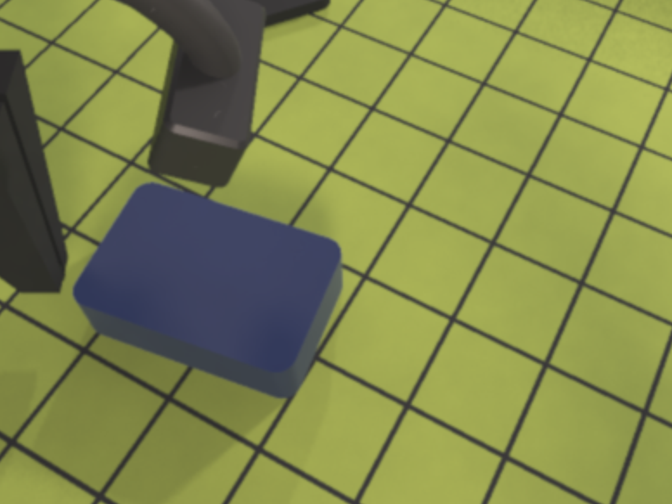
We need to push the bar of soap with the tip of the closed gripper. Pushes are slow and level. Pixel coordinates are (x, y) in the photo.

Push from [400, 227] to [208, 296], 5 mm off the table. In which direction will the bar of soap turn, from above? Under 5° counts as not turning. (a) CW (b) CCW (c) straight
a
